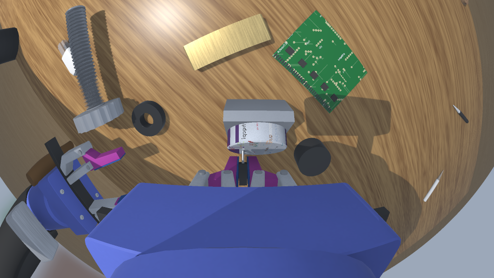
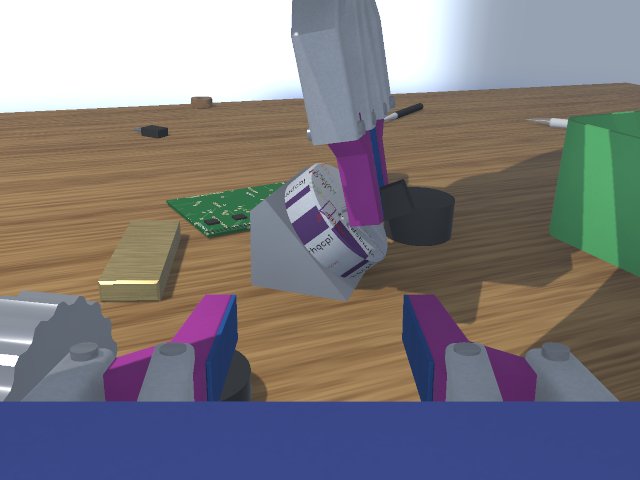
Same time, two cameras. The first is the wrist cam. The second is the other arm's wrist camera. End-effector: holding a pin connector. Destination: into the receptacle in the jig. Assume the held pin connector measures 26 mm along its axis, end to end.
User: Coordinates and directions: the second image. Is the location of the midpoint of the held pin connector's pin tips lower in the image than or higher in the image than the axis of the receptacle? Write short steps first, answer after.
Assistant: Tip at [344, 216], receptacle at [345, 221]
Gap along the axis ≈ 1.2 mm
Pushed straight in, it lands at [342, 218]
Its miss has a component of 4.0 px up in the image
Scale that way ≈ 2.68 px/mm
Offset = 4.0 / 2.68 = 1.5 mm
So: Higher

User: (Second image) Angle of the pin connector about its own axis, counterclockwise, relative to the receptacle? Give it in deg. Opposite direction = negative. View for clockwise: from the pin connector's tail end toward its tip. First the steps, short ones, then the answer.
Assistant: Across its tip, its midline runs from [341, 207] to [348, 224]
Matched to the receptacle, that would run from [341, 207] to [348, 224]
So it's rolled about 0°
So: 0
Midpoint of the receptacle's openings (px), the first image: [242, 149]
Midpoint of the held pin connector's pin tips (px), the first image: [242, 150]
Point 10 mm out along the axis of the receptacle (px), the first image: [242, 162]
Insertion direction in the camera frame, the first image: [0.00, -0.96, 0.26]
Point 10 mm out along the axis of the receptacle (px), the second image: [365, 206]
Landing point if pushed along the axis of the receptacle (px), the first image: [242, 149]
